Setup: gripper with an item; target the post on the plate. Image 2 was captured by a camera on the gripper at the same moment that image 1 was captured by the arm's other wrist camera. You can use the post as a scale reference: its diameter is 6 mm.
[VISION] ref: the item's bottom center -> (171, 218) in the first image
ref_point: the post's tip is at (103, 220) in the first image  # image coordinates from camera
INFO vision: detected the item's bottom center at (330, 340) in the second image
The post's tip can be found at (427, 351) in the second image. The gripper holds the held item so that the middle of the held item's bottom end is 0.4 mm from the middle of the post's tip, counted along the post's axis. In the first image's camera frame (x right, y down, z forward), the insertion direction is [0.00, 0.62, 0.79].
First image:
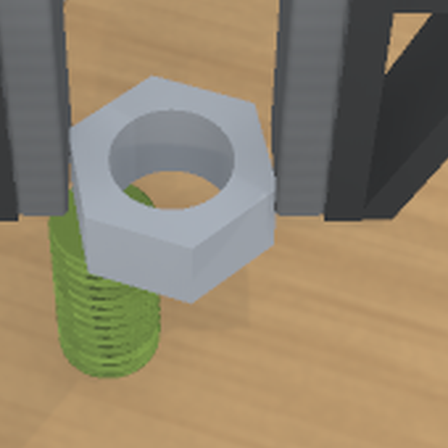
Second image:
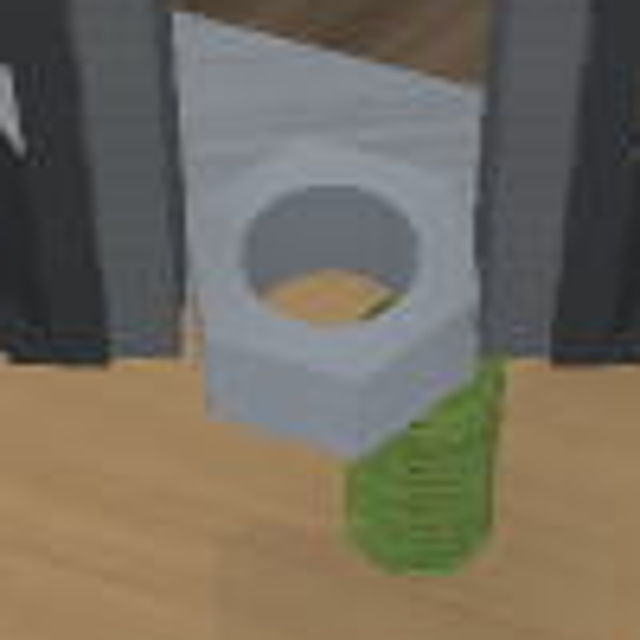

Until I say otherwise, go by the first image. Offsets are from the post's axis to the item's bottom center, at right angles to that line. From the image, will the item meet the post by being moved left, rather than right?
Yes

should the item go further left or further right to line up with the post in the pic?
further left

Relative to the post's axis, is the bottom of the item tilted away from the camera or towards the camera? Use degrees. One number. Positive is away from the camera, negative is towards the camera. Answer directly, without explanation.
0

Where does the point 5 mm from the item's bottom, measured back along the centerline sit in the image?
(171, 159)

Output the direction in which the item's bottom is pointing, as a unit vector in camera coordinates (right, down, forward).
[0.00, 0.62, 0.79]

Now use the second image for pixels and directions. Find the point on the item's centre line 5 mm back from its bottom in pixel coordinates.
(330, 255)

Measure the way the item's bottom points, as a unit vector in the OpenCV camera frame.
[0.00, 0.62, 0.79]

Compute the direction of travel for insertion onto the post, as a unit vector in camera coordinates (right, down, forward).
[0.00, 0.62, 0.79]

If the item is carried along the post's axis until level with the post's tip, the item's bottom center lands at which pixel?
(330, 347)

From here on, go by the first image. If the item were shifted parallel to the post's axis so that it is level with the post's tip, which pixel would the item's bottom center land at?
(171, 223)

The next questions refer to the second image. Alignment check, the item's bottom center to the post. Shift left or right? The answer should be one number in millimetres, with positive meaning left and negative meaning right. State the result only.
-4

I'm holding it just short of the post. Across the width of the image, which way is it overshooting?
To the left.
